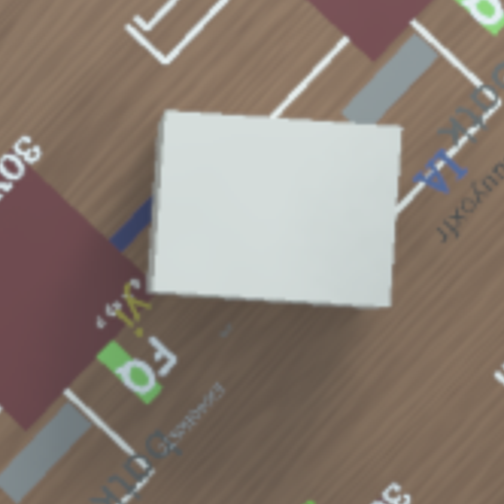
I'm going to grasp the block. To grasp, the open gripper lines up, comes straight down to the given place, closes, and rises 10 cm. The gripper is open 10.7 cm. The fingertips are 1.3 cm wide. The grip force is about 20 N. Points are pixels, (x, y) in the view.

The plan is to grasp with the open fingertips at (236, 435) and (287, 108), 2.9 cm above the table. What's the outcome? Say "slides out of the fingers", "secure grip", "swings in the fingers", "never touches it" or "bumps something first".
secure grip
